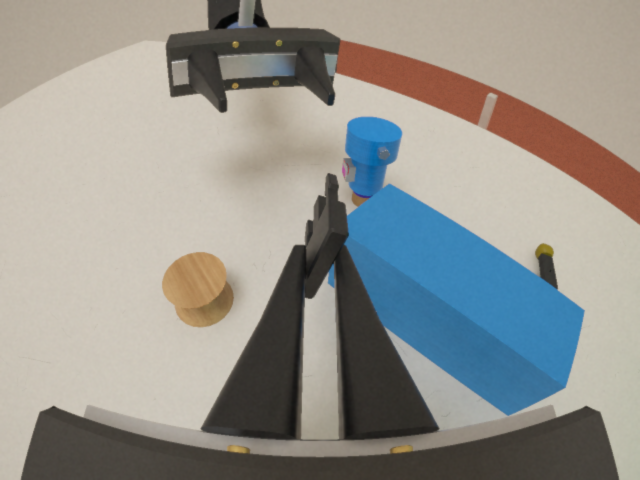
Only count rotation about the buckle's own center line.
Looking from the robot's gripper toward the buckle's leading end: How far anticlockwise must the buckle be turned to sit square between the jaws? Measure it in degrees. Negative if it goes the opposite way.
20
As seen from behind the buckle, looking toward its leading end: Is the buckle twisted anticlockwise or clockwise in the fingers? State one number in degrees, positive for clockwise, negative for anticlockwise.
20
